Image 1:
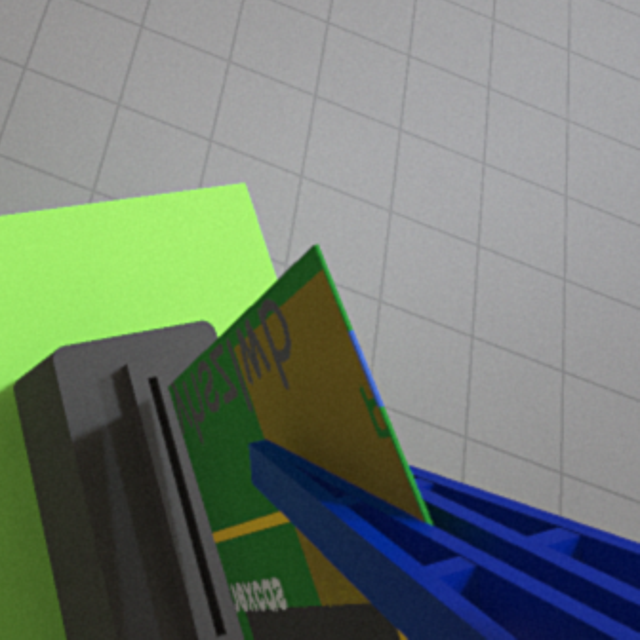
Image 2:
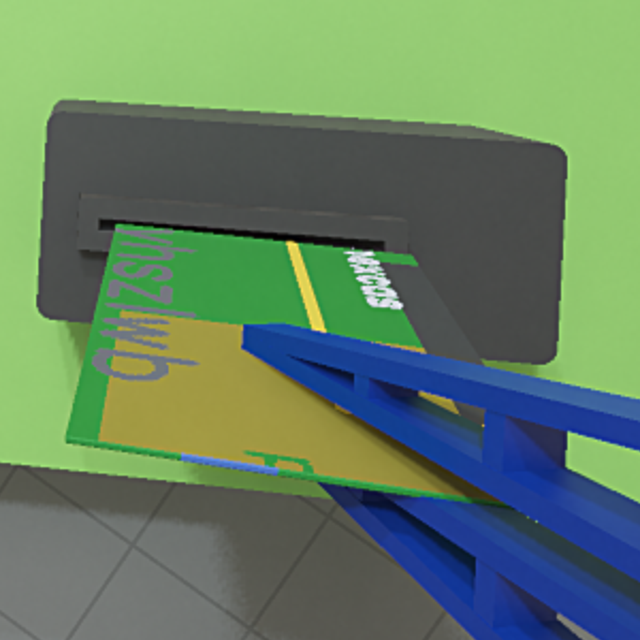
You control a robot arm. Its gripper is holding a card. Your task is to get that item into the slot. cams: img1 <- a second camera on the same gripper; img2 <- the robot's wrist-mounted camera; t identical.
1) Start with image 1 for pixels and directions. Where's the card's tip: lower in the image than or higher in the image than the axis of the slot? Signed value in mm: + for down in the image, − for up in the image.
2.4
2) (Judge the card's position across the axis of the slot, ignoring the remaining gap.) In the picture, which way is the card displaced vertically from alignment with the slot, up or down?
Down
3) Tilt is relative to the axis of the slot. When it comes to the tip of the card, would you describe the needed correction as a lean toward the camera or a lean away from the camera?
Toward
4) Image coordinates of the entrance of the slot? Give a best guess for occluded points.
(185, 500)
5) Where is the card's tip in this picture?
(206, 509)
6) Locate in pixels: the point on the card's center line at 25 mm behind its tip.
(243, 494)
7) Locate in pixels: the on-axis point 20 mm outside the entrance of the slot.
(223, 495)
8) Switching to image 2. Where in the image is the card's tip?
(259, 241)
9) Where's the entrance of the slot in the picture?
(239, 235)
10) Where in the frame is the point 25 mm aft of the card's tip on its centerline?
(269, 286)
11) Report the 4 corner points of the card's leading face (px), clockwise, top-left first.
(123, 224), (403, 254), (403, 258), (123, 228)
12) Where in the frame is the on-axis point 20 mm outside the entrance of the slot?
(256, 257)
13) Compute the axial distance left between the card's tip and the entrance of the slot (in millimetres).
8.2
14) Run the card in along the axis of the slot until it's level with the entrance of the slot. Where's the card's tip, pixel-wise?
(252, 232)
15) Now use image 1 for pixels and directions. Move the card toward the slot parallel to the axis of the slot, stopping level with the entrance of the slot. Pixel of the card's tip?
(191, 511)
